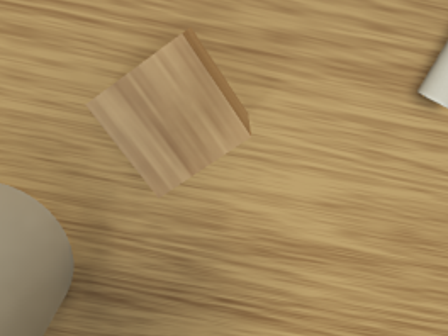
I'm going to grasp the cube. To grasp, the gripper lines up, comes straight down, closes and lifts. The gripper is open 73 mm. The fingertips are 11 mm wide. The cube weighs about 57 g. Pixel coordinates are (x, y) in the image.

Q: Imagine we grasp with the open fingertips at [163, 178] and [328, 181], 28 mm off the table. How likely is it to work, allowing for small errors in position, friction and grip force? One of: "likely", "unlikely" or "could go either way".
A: unlikely
